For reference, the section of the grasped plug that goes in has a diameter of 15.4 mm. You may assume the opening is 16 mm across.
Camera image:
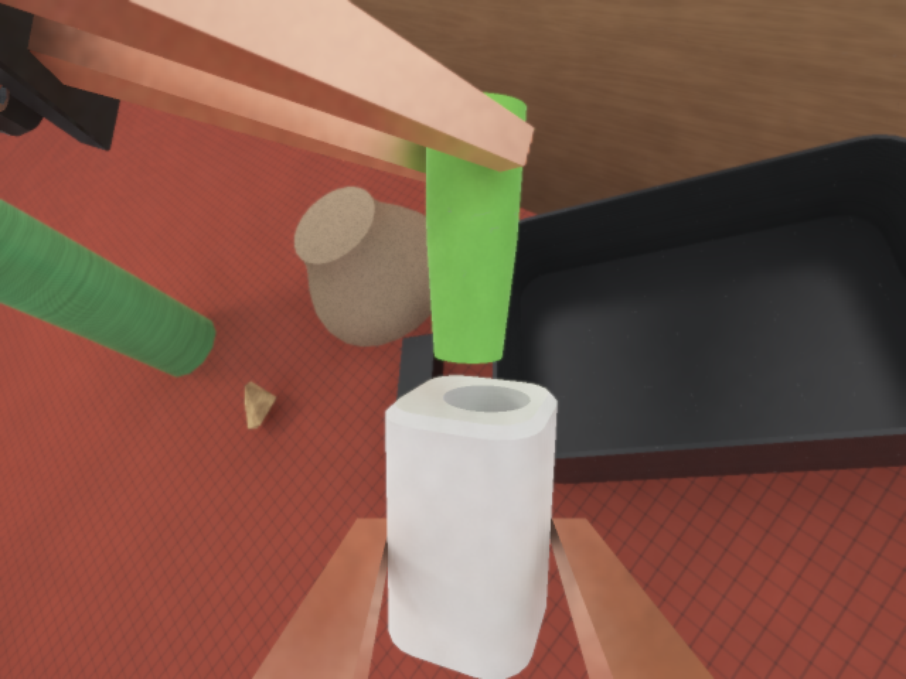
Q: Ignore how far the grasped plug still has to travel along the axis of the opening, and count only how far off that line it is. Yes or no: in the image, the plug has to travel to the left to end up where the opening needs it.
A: No
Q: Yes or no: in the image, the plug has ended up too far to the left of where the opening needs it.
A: Yes
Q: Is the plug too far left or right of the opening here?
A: left
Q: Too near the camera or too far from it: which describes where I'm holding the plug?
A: Too near the camera.
